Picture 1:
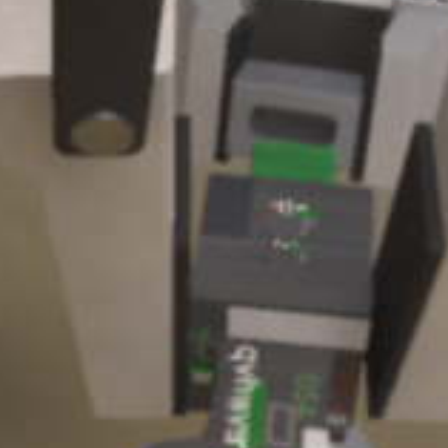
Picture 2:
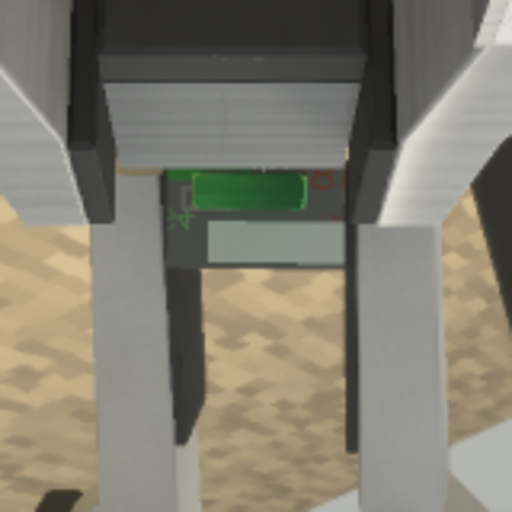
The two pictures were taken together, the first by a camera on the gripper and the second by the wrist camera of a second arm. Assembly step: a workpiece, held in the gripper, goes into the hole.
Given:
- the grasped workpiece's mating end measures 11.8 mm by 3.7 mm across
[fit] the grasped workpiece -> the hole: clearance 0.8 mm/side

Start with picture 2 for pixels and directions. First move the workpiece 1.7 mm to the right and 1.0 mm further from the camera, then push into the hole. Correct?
Not yet. That move goes the wrong way. Tilt the workpiece's rear end 3° to the left and 21° nearer to the camera, pivoting on its tip. Move the workpiece 1.7 mm to the left and 1.0 mm further from the camera. Then push it straight in.
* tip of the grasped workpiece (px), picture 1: x=294, y=154
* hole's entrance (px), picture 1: x=292, y=127
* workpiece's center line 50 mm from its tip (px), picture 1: x=267, y=426
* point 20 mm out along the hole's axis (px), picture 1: x=281, y=160
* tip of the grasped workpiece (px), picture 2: x=248, y=191
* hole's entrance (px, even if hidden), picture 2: x=232, y=107
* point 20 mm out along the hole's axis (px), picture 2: x=232, y=183
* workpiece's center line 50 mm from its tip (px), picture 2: x=266, y=180
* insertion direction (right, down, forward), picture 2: [0.00, -0.29, -0.96]
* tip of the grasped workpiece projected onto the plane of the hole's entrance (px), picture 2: x=250, y=119
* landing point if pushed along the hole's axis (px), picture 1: x=303, y=122

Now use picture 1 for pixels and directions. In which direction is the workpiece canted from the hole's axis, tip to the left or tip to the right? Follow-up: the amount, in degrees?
left, 1°

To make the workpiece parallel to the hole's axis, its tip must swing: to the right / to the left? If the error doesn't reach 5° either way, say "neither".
neither
